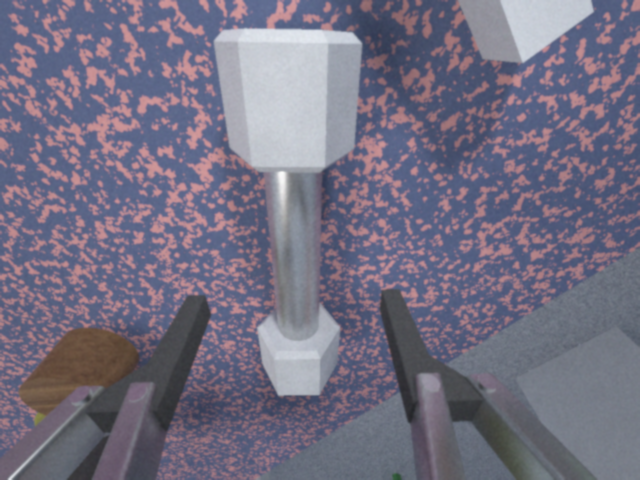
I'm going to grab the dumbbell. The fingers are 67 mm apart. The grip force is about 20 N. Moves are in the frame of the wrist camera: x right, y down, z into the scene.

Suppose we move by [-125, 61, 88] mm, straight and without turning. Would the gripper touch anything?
Yes

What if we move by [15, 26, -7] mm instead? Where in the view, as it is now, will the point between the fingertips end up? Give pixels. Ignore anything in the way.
[334, 376]

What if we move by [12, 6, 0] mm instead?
[326, 317]

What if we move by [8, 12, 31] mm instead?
[315, 314]
